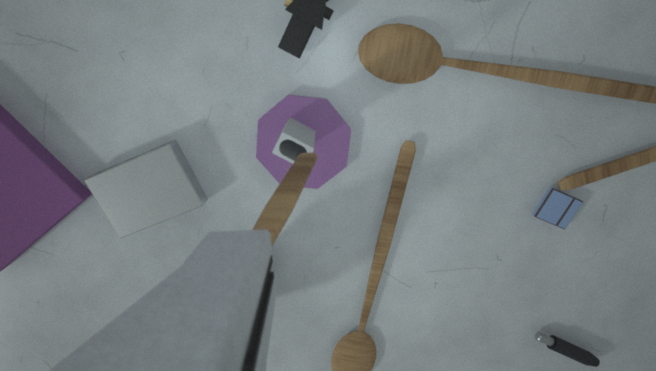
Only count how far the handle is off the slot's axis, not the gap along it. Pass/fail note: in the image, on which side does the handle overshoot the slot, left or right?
Right
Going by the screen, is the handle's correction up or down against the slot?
The correction is up on the screen.
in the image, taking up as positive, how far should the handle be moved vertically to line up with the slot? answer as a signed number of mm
+0.7 mm
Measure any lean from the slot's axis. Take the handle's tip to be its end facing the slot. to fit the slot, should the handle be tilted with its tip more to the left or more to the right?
left
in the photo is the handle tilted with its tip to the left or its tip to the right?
right
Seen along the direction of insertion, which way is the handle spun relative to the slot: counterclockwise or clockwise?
It's spun counterclockwise.
